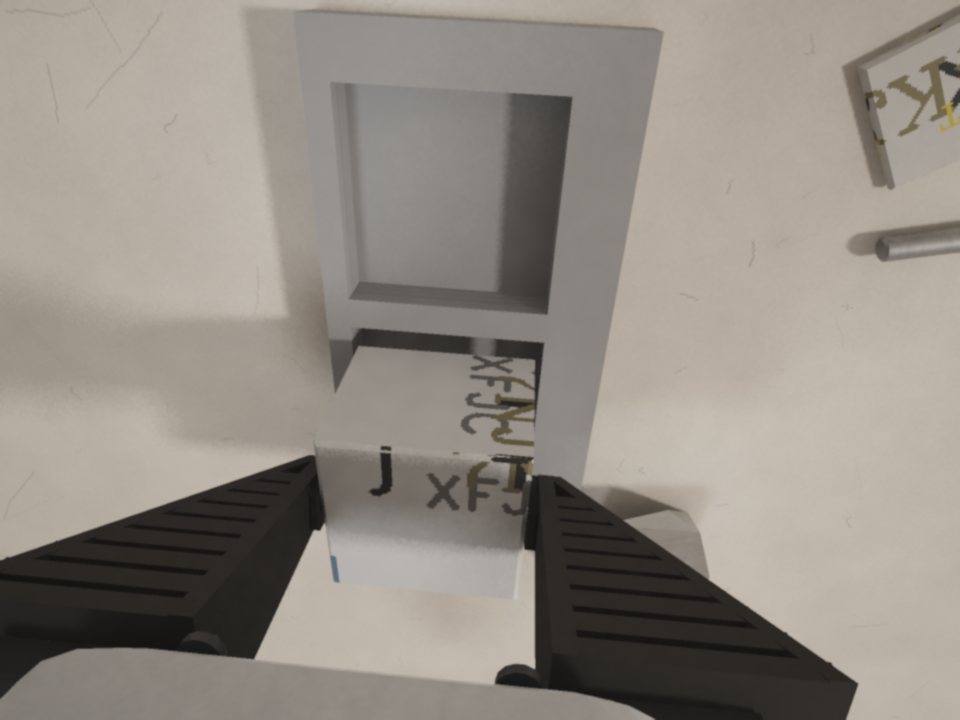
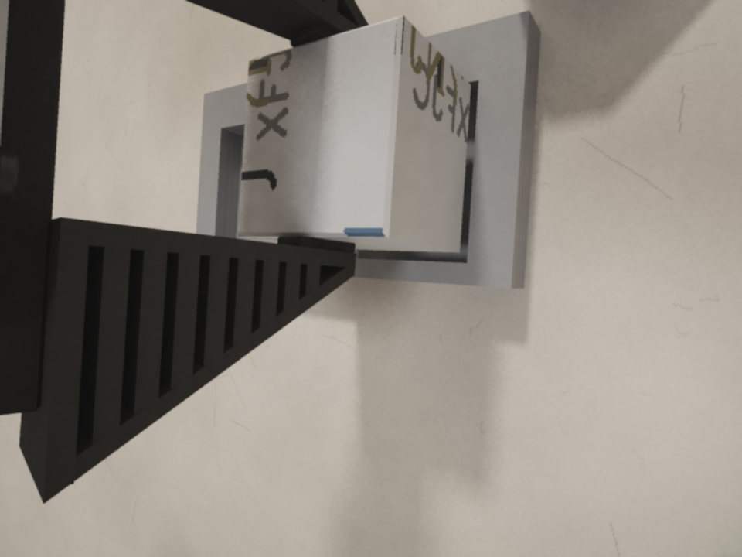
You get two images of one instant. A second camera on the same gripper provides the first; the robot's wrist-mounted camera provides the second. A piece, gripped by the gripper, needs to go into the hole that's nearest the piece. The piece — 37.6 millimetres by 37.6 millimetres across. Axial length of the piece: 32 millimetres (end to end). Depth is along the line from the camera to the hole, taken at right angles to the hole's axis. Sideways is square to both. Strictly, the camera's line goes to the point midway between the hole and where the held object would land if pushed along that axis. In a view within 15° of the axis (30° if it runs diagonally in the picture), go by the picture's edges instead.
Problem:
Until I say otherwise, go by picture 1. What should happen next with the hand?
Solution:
It's lined up and straight, so push it straight in.
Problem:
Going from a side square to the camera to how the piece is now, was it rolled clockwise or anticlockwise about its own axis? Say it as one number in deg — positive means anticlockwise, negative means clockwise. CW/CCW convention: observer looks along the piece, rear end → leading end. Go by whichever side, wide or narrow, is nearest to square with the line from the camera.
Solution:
9
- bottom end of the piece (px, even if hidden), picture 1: [445, 420]
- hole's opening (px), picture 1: [445, 412]
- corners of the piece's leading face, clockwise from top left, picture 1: [363, 347], [530, 360], [518, 484], [372, 471]
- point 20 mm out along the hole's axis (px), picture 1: [432, 471]
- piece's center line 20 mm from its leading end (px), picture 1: [432, 481]
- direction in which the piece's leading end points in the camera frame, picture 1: [0.08, -0.54, 0.84]
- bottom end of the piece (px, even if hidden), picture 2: [394, 175]
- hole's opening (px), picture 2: [394, 177]
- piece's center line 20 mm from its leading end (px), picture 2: [347, 154]
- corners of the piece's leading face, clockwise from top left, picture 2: [341, 112], [468, 90], [458, 249], [332, 246]
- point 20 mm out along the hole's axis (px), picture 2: [347, 158]
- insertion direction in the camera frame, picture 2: [0.55, 0.02, 0.83]
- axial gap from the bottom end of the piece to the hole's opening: 2 mm
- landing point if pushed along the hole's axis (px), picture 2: [398, 176]
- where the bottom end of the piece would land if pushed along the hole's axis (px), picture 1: [446, 416]
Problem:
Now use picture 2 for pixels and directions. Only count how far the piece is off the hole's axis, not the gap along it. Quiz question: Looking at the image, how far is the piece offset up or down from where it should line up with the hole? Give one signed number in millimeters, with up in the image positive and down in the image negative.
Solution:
+1 mm
